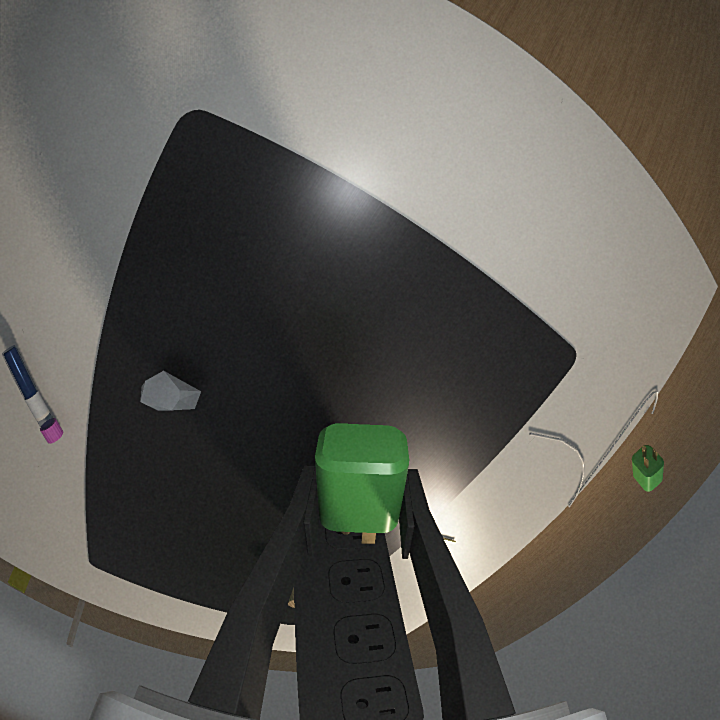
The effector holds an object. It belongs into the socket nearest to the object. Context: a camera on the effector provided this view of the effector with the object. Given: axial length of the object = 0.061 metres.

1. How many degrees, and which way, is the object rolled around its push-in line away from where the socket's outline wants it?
9° clockwise.
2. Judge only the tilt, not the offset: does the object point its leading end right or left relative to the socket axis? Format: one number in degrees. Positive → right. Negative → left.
0
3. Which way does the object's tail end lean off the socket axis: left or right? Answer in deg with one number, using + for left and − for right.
0
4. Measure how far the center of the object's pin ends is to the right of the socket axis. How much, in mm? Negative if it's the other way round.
-0.7
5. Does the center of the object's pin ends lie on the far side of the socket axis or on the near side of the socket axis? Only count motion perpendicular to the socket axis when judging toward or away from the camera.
Far side
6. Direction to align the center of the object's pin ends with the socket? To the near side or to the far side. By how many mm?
6.0 mm to the near side
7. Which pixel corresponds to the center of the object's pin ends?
(357, 531)
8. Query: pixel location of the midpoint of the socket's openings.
(356, 580)
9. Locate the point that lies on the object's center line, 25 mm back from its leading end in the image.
(359, 501)
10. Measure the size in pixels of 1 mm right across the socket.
1.7
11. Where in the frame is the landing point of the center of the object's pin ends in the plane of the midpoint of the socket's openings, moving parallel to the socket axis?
(355, 571)
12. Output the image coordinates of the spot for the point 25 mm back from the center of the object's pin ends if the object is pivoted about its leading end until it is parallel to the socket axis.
(359, 501)
